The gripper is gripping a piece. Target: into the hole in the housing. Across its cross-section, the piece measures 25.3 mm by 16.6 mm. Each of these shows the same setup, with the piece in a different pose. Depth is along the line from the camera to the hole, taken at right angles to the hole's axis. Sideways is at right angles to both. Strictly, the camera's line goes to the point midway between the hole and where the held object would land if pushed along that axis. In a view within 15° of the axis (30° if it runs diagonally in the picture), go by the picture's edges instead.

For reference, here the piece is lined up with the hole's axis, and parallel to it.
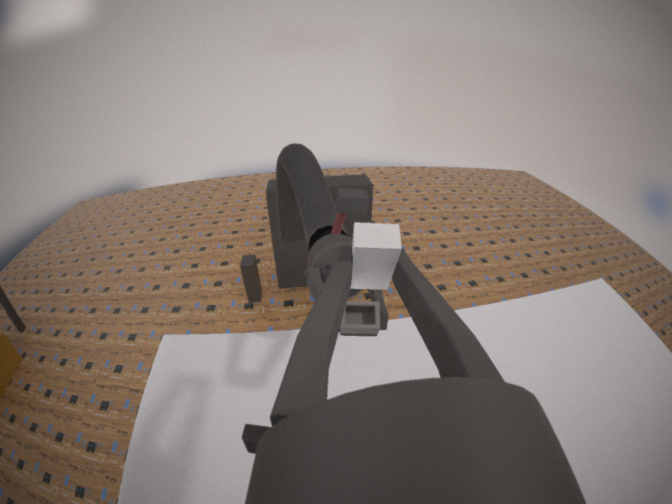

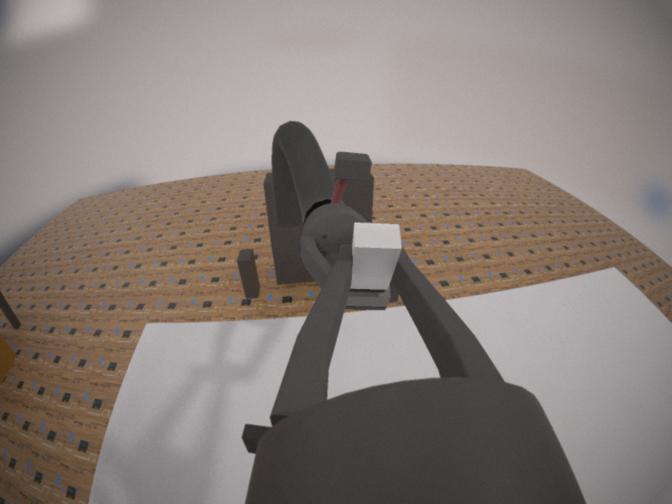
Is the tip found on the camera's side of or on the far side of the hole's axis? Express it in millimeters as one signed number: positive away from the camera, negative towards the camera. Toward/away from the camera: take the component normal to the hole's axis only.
+0.6
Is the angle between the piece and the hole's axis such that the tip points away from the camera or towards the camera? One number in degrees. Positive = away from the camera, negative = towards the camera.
0
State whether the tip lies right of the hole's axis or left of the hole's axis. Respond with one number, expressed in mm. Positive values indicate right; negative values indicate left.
+2.3
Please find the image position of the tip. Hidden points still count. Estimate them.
(368, 278)
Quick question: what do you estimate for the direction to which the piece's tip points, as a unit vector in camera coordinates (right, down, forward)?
[-0.01, 0.56, 0.83]

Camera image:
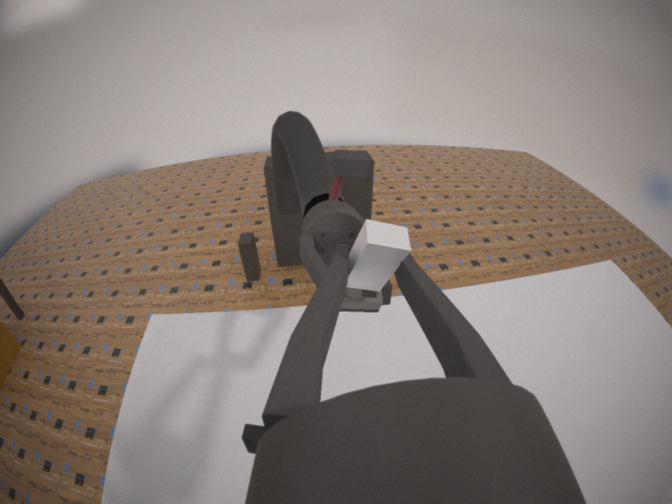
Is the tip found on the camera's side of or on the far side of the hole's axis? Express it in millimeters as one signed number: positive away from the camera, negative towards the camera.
-2.5
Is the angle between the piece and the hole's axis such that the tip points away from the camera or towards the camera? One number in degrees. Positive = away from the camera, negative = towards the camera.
-9
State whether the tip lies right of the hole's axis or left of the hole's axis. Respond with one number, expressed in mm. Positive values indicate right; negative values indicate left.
+0.6
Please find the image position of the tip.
(361, 278)
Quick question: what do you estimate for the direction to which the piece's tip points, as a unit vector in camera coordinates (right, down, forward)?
[-0.24, 0.57, 0.79]

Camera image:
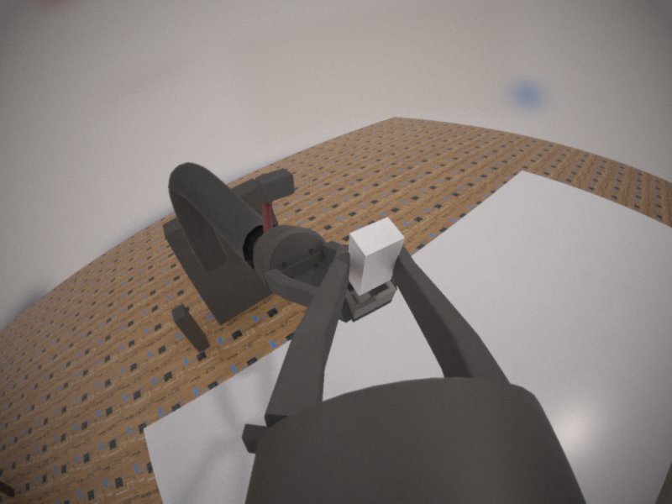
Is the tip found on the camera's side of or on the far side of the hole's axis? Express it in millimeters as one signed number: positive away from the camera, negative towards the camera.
-0.1
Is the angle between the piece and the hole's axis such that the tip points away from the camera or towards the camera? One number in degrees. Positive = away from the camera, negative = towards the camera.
0
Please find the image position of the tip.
(368, 278)
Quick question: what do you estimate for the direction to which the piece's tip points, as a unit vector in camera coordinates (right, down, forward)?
[-0.01, 0.55, 0.83]

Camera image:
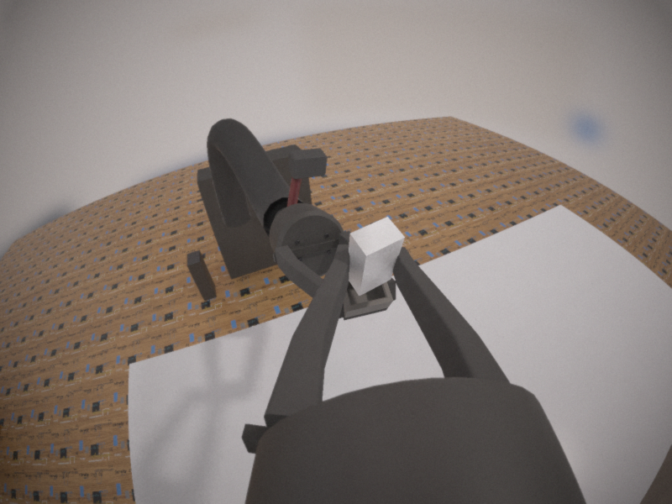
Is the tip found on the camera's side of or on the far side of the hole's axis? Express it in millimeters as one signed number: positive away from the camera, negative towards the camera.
+3.0
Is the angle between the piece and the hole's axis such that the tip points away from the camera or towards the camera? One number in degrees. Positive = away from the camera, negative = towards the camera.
-3
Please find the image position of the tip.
(368, 278)
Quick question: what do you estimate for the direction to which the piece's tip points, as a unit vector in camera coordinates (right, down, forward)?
[-0.01, 0.56, 0.83]

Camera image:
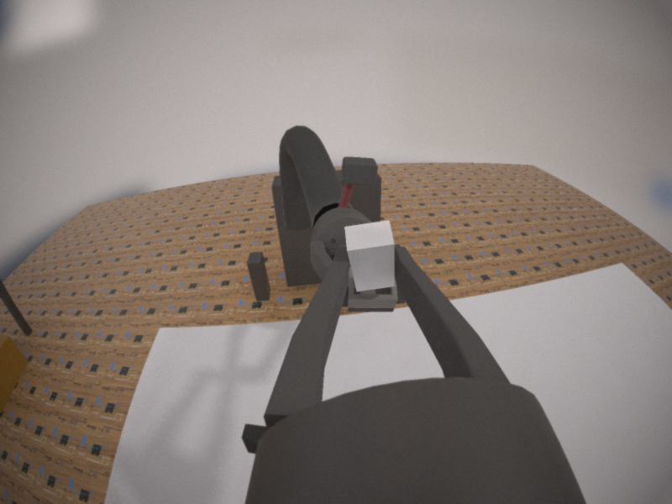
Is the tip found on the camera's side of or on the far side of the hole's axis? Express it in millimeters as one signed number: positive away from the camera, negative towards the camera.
-2.0
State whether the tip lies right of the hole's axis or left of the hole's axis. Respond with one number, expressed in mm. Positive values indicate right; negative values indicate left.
+0.3
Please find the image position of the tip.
(373, 278)
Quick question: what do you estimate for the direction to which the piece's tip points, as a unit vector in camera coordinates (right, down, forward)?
[0.17, 0.56, 0.81]

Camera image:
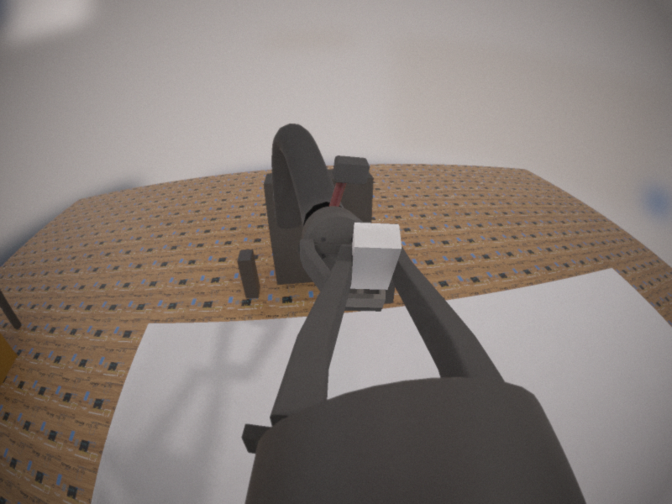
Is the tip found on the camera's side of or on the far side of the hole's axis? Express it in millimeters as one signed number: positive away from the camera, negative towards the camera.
-1.7
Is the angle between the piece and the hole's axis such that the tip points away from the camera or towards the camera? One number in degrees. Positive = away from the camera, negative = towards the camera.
0
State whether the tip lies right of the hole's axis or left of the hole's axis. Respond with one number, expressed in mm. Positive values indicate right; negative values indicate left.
+4.6
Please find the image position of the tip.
(368, 278)
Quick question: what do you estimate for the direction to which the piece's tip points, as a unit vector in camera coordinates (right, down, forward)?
[-0.01, 0.56, 0.83]

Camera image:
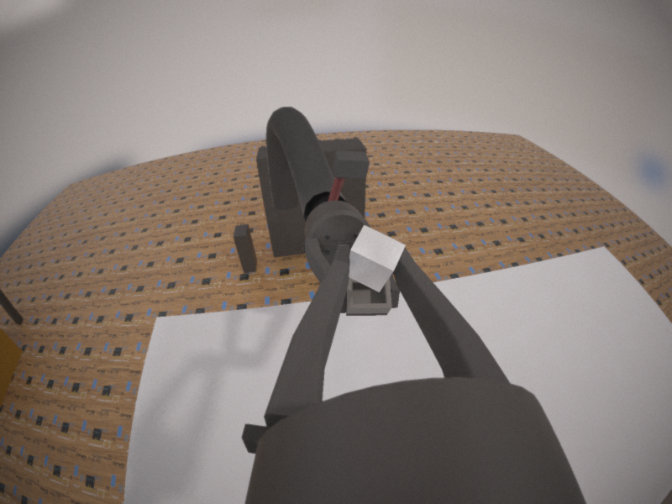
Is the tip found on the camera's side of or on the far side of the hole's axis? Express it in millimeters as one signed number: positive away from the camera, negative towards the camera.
+1.5
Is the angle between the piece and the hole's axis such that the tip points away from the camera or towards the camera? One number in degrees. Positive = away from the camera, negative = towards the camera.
+6
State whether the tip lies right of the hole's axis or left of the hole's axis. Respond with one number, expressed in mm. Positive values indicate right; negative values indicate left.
-5.0
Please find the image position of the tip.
(367, 273)
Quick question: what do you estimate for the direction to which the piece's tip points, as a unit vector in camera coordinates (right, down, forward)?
[-0.02, 0.36, 0.93]
